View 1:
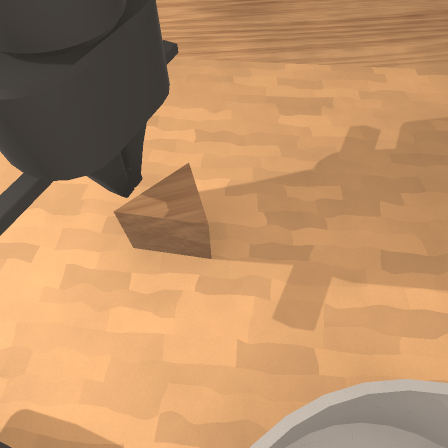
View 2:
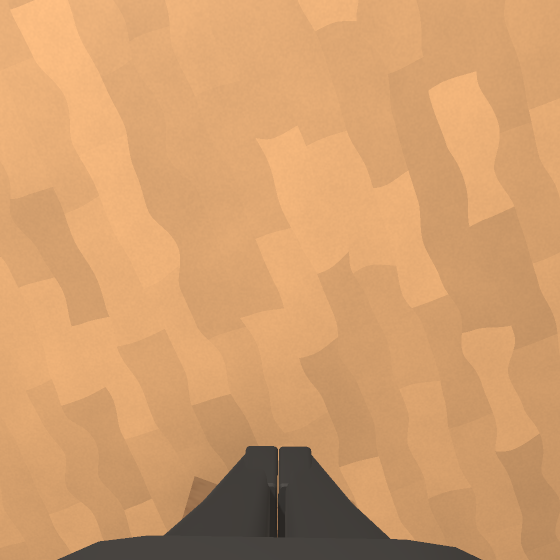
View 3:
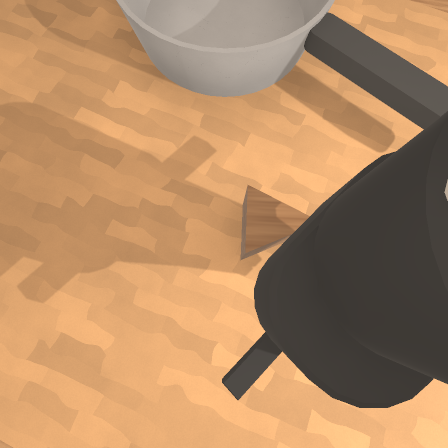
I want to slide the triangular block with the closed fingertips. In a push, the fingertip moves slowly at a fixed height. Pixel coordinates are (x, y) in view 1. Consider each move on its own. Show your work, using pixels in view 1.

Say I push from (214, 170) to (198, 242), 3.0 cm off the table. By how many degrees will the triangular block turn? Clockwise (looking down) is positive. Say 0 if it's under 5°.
Center of mass: (175, 218)
Looking along the push, its line passes 1.7 cm left of the center of mass.
Pushing on the left turns it clockwise.
Answer: 21

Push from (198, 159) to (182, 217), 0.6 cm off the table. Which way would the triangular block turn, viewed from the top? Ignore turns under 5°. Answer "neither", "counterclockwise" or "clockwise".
Center of mass: (175, 218)
The line of the push goes through the center of mass.
The fingertip meets that side 51° from head-on, so it slides along it, and the force ends up left of the center of mass.
That turns it clockwise.
Answer: clockwise
